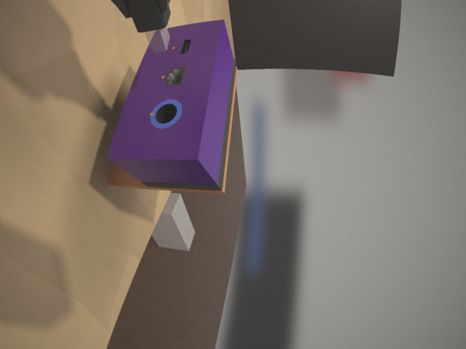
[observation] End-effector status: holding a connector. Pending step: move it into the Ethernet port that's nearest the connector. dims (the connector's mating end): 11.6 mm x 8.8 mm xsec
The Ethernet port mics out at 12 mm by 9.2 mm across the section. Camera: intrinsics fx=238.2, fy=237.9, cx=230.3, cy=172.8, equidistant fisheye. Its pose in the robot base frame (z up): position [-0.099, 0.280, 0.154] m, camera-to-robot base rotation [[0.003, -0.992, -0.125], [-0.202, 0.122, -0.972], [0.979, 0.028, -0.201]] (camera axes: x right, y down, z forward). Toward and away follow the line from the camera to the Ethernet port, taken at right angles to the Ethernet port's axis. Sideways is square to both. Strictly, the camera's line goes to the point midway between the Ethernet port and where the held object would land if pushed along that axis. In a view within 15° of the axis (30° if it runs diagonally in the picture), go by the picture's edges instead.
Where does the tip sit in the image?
(162, 45)
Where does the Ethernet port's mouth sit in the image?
(176, 75)
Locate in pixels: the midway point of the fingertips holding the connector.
(150, 7)
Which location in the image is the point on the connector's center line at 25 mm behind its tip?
(149, 5)
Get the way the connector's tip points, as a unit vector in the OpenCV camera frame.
[0.04, 0.34, 0.94]
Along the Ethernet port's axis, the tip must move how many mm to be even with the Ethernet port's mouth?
21.1 mm
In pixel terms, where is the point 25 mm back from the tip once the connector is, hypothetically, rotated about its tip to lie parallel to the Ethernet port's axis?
(142, 7)
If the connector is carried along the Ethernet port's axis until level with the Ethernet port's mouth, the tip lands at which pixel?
(176, 71)
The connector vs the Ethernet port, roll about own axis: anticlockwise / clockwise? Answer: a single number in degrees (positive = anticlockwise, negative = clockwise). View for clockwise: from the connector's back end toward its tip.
6
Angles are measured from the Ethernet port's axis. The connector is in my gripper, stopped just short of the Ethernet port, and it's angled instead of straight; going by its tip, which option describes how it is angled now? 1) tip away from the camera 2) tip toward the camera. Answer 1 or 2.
1
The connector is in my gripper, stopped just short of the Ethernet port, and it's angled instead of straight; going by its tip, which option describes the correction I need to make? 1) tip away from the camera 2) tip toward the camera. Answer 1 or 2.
2
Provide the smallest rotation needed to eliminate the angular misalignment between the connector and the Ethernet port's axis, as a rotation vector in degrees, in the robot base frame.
[-7, 4, 0]
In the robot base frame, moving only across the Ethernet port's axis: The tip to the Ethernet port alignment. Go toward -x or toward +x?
-x
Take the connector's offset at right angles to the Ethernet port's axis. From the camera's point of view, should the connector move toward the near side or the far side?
Toward the near side.
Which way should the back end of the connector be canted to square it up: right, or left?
It should be canted left.
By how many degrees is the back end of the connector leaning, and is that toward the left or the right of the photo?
7°, toward the right.
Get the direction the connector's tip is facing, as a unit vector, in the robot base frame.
[-0.45, -0.88, -0.14]
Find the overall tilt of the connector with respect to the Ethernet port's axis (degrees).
8 degrees
